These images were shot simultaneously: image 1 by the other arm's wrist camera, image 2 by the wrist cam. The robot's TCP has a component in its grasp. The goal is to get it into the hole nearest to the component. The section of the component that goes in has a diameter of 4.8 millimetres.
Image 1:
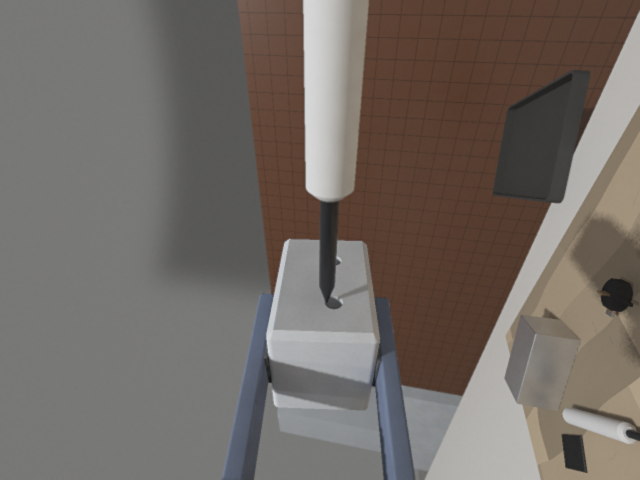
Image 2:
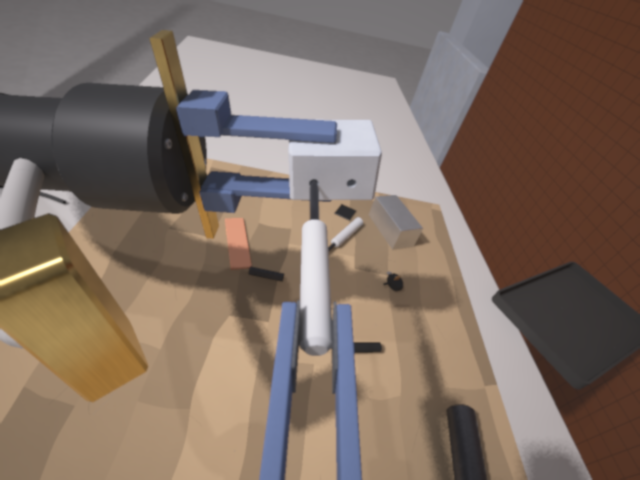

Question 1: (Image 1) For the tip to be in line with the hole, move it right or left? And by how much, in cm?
Right, 0.23 cm

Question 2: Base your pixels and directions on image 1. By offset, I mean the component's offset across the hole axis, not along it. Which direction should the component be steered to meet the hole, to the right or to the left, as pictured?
It should be steered to the right.

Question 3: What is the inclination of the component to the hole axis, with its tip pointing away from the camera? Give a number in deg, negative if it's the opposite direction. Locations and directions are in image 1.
1
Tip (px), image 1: [326, 301]
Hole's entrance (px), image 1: [333, 302]
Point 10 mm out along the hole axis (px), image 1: [335, 278]
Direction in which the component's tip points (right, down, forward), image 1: [-0.01, 0.81, 0.59]
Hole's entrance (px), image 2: [313, 183]
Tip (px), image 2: [314, 180]
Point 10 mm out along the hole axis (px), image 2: [314, 194]
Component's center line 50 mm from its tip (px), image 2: [314, 245]
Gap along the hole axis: 0.02 cm
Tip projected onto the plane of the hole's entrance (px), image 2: [314, 179]
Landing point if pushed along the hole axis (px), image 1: [326, 302]

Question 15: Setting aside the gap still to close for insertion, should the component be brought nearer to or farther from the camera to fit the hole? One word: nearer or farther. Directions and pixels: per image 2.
farther

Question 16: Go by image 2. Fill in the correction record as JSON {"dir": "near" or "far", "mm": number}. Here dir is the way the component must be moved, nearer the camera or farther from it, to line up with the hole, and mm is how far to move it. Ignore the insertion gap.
{"dir": "far", "mm": 2.3}

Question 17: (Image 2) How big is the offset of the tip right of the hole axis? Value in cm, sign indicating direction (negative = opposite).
0.01
